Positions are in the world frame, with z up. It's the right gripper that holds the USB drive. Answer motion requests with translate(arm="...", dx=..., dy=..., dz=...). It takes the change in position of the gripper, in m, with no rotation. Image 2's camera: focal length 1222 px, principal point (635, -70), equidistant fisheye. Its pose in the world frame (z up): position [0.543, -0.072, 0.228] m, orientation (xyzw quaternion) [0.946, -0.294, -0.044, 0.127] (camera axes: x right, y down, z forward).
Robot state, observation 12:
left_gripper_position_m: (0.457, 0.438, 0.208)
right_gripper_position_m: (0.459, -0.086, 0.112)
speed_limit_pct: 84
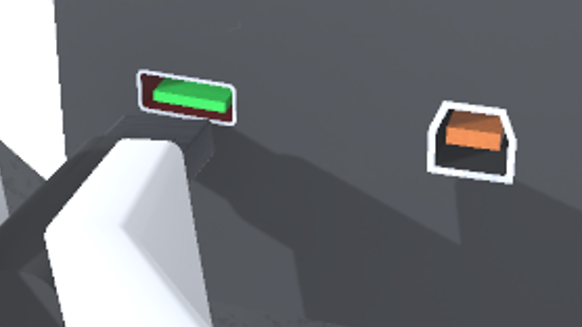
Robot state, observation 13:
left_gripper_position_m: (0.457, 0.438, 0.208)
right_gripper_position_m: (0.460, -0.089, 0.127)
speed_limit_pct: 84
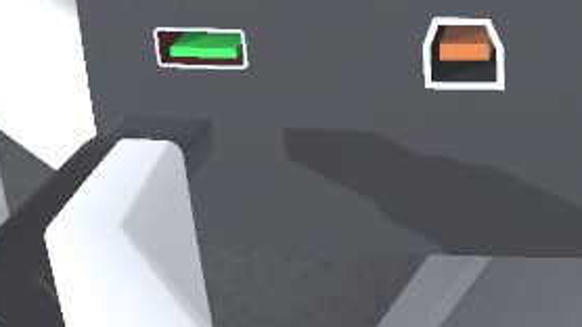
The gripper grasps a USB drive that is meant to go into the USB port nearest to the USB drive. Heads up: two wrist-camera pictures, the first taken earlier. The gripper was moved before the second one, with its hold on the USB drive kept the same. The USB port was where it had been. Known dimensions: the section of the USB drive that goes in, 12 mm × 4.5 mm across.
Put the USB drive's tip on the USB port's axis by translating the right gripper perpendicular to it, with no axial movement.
translate(arm="right", dx=0.002, dy=0.005, dz=0.000)
